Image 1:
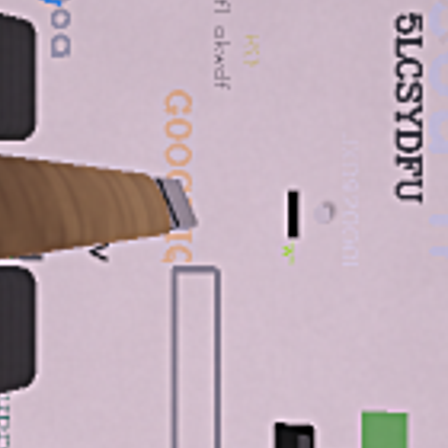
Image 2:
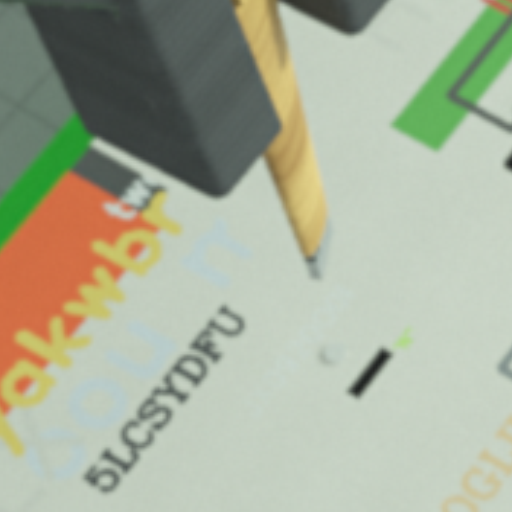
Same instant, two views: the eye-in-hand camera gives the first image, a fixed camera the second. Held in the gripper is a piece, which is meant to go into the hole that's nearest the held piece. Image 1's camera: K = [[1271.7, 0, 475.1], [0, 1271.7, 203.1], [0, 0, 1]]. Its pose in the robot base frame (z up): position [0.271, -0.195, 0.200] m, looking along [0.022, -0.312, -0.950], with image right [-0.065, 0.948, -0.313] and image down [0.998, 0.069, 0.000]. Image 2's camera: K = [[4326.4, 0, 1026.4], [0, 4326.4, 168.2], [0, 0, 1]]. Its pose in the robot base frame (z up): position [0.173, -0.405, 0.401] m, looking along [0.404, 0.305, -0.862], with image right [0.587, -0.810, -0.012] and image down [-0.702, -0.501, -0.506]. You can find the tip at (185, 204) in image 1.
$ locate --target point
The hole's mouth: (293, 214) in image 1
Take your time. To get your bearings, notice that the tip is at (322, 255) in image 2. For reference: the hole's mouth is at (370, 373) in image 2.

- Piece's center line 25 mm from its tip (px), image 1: (1, 204)
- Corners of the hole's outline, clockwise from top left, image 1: (287, 190), (299, 190), (299, 238), (287, 238)
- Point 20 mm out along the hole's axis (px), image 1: (196, 216)
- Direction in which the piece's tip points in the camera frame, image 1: [0.31, 0.00, 0.95]
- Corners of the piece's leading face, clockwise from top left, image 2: (322, 230), (333, 231), (322, 281), (311, 280)
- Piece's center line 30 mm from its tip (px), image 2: (260, 58)
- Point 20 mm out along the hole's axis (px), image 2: (334, 258)
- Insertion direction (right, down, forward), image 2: [0.01, 0.51, 0.86]
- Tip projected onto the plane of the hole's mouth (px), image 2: (361, 382)
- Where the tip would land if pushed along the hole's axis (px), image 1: (294, 203)

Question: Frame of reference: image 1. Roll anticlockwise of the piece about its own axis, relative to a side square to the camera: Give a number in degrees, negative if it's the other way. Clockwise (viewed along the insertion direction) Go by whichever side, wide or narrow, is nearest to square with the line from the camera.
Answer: +26

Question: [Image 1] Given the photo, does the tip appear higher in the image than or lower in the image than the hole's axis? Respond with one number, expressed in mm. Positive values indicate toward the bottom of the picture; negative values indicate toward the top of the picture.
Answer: -1.1

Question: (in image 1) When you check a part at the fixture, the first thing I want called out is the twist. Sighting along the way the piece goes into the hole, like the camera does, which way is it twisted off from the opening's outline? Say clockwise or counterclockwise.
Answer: counterclockwise

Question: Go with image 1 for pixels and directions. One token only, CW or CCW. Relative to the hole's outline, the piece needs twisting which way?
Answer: CW
